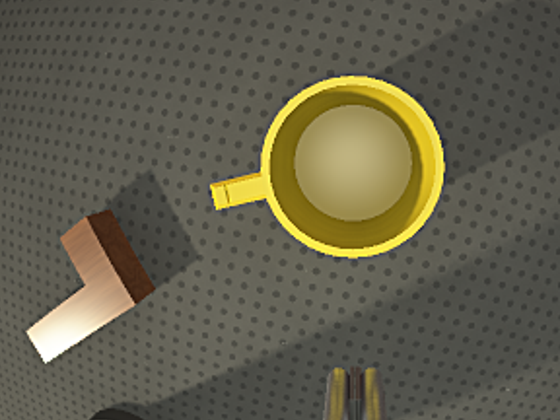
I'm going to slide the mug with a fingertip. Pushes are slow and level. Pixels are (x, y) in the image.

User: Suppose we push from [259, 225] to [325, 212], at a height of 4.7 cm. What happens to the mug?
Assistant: It slides, and turns counterclockwise by about 25° (seen from above).

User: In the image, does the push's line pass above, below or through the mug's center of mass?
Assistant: Below it

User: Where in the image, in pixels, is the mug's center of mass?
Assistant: [341, 166]

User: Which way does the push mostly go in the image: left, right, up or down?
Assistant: right
